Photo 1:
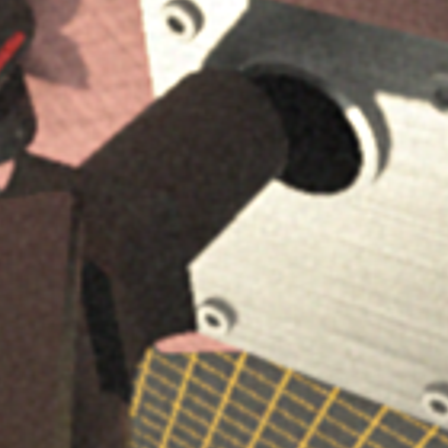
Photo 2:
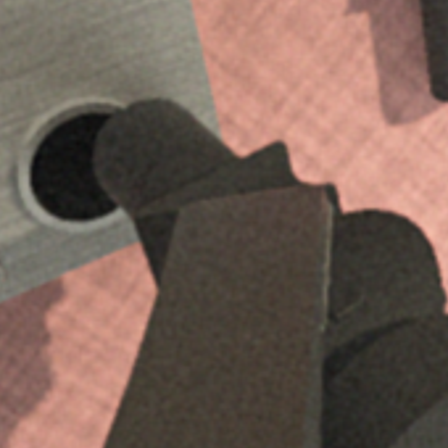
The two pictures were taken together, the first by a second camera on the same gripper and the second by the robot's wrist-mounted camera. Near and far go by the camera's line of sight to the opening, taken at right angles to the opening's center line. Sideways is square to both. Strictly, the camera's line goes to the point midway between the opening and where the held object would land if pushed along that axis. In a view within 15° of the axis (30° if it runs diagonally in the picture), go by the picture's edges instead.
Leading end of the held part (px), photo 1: (230, 126)
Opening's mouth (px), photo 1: (296, 136)
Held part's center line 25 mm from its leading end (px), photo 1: (97, 248)
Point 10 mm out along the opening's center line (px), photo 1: (251, 189)
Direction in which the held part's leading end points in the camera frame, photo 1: [0.58, -0.53, 0.62]
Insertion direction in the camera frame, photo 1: [0.54, -0.59, 0.60]
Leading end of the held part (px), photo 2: (144, 147)
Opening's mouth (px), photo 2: (89, 168)
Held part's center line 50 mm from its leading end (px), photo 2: (339, 343)
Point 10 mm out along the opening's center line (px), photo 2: (115, 199)
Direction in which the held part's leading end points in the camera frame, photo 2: [-0.58, -0.45, 0.68]
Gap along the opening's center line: 1.1 mm
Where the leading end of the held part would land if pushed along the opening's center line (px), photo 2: (141, 144)
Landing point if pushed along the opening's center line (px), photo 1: (235, 120)
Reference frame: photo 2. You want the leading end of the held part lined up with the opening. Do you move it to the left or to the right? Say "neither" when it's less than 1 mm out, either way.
Left
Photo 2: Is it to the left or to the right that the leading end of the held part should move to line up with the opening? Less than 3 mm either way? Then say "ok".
Left
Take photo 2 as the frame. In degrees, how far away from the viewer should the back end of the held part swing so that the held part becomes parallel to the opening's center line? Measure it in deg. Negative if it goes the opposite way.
-3.8
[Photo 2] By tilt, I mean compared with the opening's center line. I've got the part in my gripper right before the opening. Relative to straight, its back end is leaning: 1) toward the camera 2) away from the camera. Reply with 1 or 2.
2
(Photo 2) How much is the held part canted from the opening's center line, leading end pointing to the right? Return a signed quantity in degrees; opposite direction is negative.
-0.8
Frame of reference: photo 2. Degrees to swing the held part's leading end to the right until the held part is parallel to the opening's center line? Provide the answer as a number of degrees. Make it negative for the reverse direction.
0.8
